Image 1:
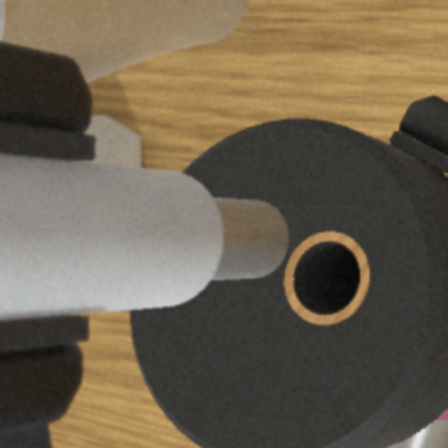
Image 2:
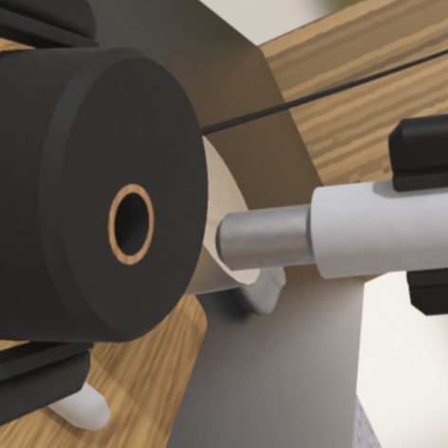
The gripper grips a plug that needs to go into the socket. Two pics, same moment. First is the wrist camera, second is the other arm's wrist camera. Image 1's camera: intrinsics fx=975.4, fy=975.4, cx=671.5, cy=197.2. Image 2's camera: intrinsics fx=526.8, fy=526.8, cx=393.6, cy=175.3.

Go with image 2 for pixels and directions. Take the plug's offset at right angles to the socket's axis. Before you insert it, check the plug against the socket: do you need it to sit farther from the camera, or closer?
Closer

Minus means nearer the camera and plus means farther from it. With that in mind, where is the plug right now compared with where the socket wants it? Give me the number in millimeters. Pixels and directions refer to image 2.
+2.4 mm

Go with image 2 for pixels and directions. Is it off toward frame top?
No

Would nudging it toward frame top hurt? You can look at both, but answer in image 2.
No

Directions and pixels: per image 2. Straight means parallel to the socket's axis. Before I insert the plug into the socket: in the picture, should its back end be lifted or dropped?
Dropped

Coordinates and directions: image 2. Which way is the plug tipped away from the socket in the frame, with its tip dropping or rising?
dropping
